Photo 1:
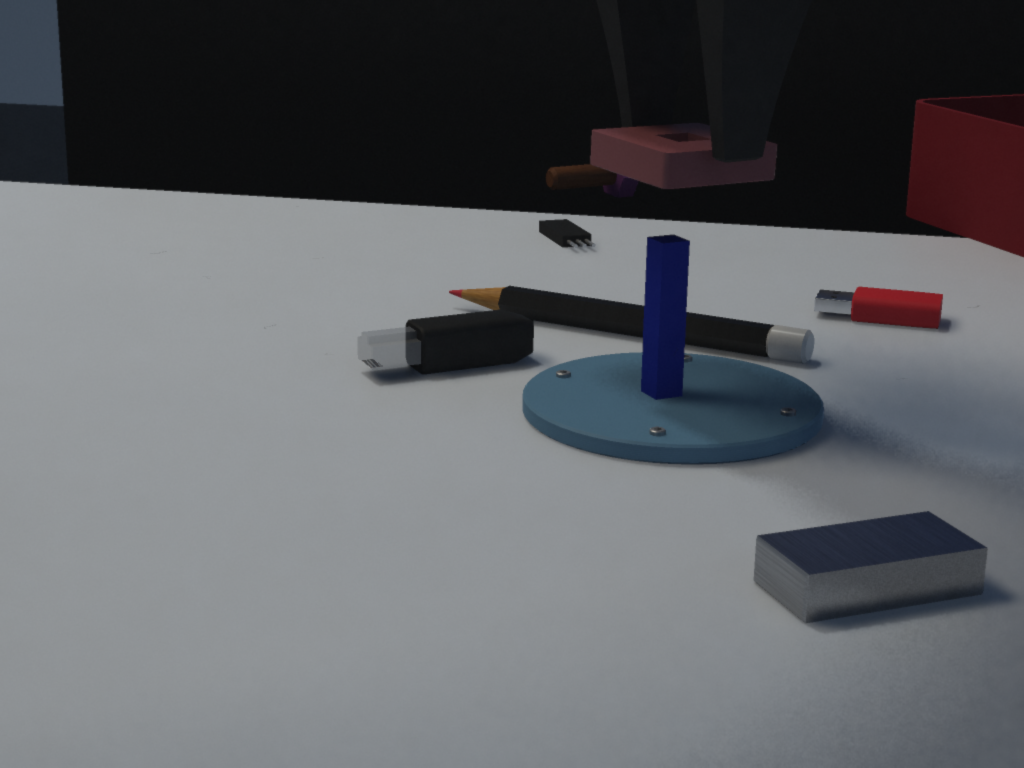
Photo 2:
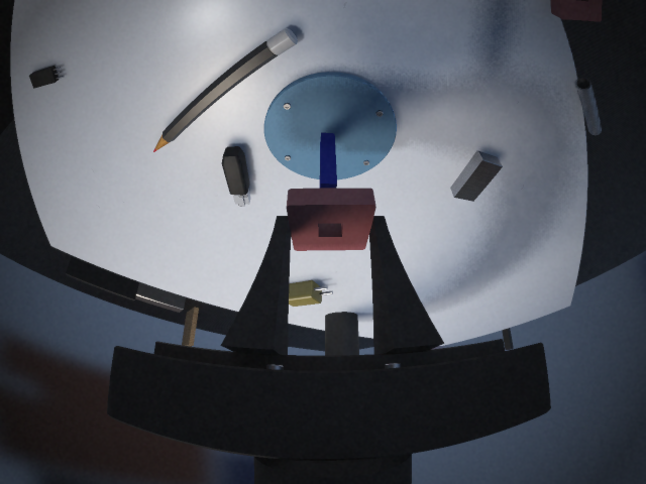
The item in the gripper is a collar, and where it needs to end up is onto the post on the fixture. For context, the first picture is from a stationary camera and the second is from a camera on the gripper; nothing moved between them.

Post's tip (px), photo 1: (668, 238)
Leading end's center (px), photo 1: (681, 171)
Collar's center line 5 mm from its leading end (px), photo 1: (682, 152)
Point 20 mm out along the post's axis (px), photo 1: (671, 162)
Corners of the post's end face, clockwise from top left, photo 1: (647, 236), (673, 234), (689, 240), (662, 243)
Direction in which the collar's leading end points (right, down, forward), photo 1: [-0.03, 0.95, 0.31]
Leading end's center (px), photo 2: (329, 213)
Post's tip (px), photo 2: (328, 189)
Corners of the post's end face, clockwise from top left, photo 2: (320, 183), (337, 184), (335, 195), (319, 194)
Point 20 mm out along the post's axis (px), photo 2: (328, 222)
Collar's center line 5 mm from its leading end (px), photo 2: (330, 222)
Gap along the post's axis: 17.4 mm
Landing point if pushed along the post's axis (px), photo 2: (329, 185)
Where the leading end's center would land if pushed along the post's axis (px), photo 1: (678, 238)

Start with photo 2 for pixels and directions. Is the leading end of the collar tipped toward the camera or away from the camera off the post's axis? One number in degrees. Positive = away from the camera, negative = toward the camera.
+0.7

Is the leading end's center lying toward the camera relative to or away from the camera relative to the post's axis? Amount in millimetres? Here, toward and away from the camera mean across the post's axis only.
2.7 mm toward

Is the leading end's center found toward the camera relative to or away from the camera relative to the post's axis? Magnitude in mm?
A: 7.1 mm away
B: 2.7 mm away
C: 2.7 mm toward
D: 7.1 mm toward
C

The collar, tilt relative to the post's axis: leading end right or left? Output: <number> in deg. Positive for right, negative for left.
-0.9

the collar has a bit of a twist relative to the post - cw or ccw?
ccw

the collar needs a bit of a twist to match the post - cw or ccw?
cw

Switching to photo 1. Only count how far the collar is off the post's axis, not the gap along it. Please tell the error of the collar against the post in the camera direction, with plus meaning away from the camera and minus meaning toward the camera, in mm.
+1.1 mm

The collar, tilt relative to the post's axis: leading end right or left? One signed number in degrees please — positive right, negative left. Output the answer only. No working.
-1.1
